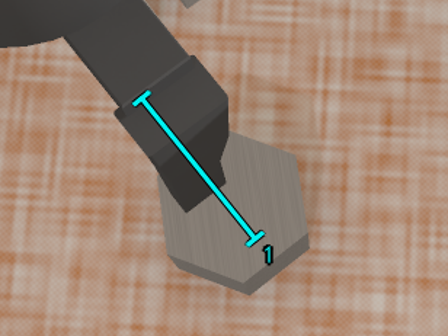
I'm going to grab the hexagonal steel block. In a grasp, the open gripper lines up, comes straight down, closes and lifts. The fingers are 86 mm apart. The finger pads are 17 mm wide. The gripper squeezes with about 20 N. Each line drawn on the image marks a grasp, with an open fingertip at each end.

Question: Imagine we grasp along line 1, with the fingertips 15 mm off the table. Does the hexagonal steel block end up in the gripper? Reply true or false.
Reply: false
